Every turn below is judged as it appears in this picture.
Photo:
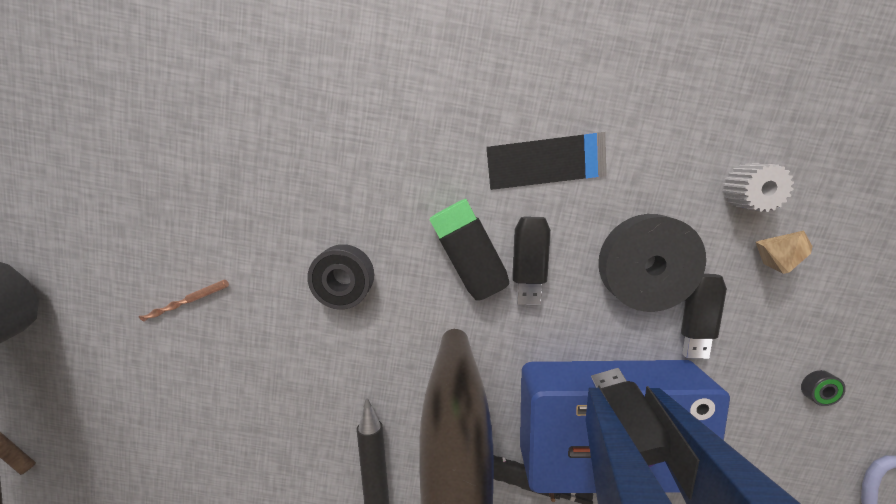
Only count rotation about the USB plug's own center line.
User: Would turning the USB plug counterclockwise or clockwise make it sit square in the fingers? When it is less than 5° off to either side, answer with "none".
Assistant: Clockwise
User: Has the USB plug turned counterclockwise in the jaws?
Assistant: Yes
